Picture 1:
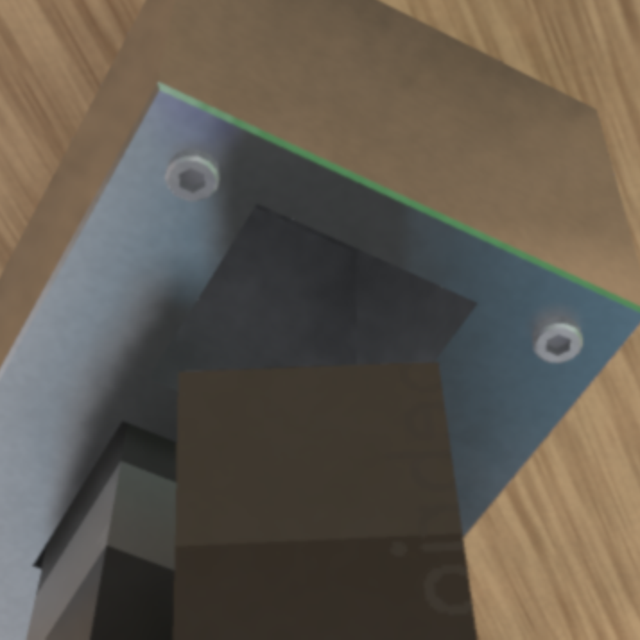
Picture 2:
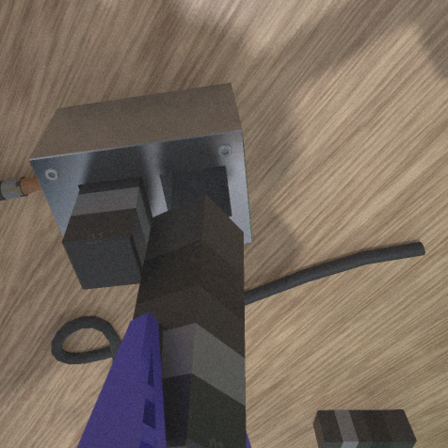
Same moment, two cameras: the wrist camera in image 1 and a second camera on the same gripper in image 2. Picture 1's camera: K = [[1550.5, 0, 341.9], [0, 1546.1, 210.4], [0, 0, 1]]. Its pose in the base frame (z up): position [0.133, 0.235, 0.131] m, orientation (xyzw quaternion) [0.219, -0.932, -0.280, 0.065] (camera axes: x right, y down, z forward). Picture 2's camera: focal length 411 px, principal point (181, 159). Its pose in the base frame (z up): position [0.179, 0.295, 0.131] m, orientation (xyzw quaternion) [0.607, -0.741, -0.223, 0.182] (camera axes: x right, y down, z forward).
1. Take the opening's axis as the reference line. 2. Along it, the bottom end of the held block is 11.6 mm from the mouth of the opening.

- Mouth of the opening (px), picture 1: (310, 341)
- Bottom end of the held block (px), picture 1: (308, 439)
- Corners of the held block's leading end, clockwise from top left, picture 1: (191, 370), (425, 361), (414, 500), (202, 509)
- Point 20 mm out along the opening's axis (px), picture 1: (305, 520)
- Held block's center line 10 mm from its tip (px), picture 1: (315, 553)
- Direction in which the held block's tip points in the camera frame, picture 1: [-0.06, -0.69, 0.72]
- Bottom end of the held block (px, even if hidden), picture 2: (198, 222)
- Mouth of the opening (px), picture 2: (196, 196)
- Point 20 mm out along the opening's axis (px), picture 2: (199, 243)
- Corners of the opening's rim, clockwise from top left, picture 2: (159, 174), (225, 165), (232, 216), (170, 223)
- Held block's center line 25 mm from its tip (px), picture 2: (190, 305)
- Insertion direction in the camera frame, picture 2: [0.00, -0.55, 0.83]
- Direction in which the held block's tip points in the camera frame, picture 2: [0.10, -0.67, 0.73]
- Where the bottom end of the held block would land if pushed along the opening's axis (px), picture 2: (197, 196)
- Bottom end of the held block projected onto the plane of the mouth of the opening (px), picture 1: (311, 341)
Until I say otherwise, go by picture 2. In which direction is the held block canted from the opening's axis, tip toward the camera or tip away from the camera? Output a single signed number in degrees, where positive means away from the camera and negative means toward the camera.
-9
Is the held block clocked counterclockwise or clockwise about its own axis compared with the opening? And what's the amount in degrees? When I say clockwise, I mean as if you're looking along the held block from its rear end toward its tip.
28° counterclockwise
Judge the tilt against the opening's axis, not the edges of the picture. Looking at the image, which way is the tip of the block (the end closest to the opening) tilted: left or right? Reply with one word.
right
